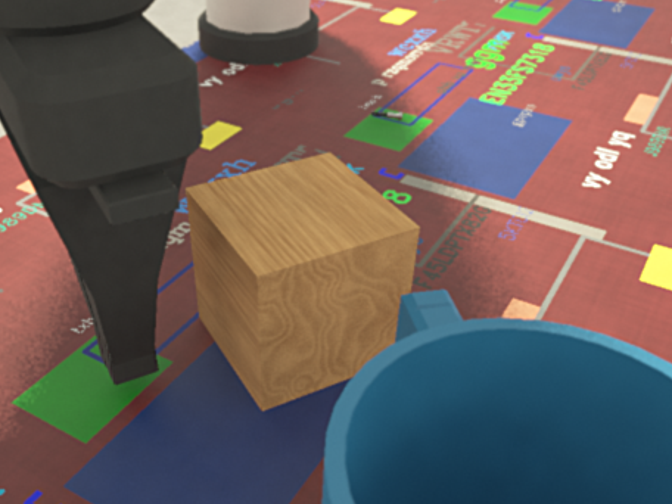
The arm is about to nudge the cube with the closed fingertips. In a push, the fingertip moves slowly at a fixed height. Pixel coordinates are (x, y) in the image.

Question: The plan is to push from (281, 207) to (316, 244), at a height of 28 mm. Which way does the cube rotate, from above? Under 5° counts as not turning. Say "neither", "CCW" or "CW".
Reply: CW
